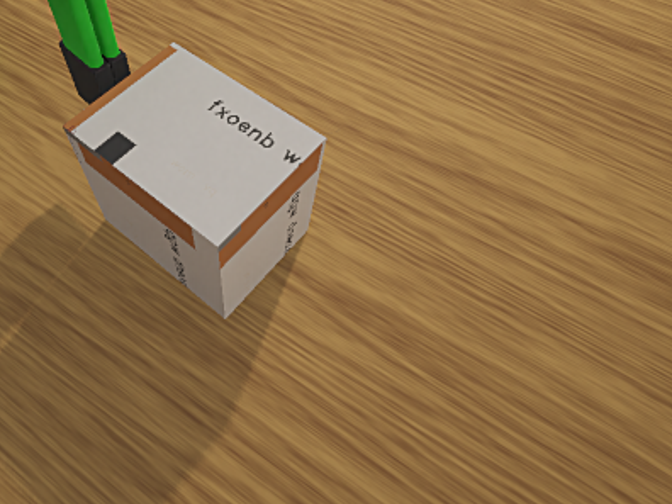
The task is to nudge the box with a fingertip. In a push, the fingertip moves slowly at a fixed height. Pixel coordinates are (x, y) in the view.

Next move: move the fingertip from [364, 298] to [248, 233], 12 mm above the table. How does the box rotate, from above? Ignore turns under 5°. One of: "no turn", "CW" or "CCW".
no turn
